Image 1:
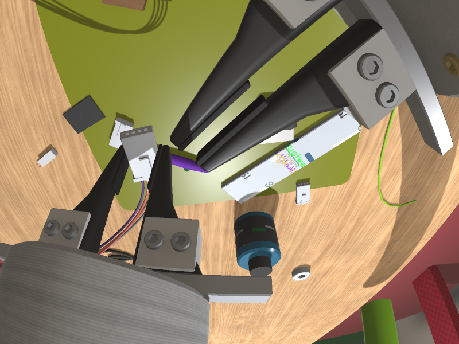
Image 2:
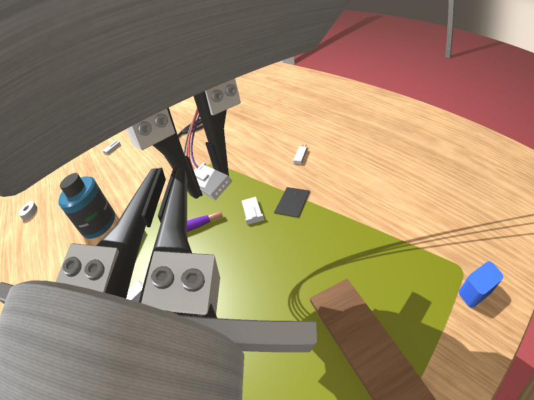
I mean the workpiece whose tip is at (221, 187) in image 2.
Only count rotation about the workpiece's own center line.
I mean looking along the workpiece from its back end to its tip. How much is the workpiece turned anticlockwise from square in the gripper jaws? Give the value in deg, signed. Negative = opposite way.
-20
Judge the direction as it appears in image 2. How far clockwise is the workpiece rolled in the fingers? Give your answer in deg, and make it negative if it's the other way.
-20
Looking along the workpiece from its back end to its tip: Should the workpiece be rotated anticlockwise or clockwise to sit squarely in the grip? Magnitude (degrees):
20° anticlockwise
